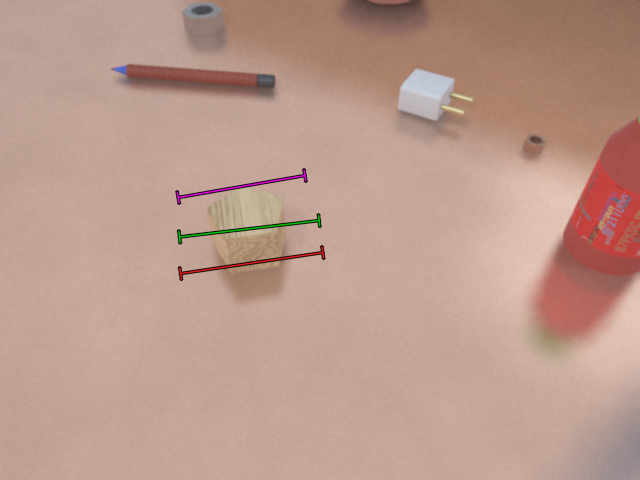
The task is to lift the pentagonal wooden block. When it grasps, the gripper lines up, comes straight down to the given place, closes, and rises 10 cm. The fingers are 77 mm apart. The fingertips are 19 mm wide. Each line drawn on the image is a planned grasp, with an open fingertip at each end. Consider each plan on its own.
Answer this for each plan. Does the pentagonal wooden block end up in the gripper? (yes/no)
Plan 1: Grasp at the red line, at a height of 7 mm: yes
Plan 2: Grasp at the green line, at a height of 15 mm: yes
